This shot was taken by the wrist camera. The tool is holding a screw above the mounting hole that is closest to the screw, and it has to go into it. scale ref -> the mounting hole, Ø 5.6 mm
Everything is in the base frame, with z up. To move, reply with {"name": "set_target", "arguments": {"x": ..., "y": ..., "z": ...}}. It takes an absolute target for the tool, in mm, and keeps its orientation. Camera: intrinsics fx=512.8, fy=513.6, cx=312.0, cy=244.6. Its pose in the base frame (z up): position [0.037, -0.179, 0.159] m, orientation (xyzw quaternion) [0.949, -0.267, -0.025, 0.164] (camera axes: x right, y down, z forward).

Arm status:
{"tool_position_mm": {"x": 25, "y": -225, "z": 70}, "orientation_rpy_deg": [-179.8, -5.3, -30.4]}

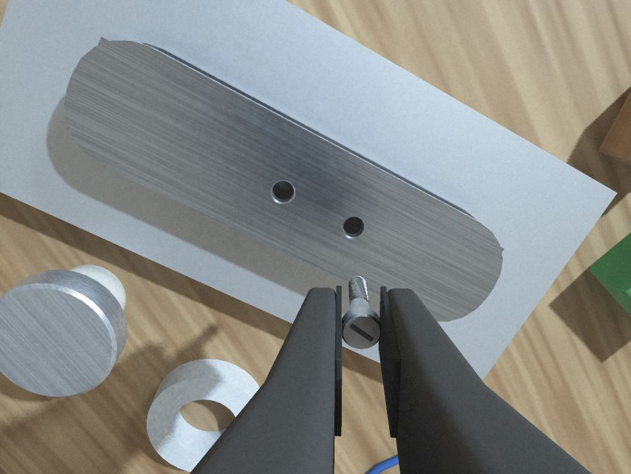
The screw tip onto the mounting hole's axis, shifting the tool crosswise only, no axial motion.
{"name": "set_target", "arguments": {"x": 29, "y": -222, "z": 70}}
